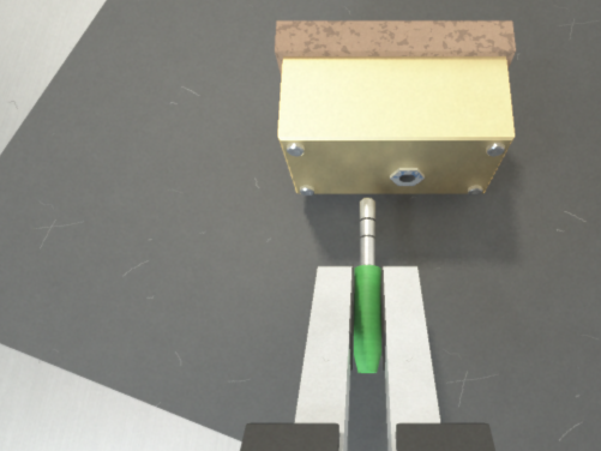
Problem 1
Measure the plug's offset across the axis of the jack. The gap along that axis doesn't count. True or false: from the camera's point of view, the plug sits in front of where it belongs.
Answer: False

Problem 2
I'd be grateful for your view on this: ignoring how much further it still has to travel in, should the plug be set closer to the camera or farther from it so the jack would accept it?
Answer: closer

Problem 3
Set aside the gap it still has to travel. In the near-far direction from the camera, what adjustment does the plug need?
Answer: Move it nearer the camera.

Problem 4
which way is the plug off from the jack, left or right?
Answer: left

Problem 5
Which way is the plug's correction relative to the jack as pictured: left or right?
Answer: Right

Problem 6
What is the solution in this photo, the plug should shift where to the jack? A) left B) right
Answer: B
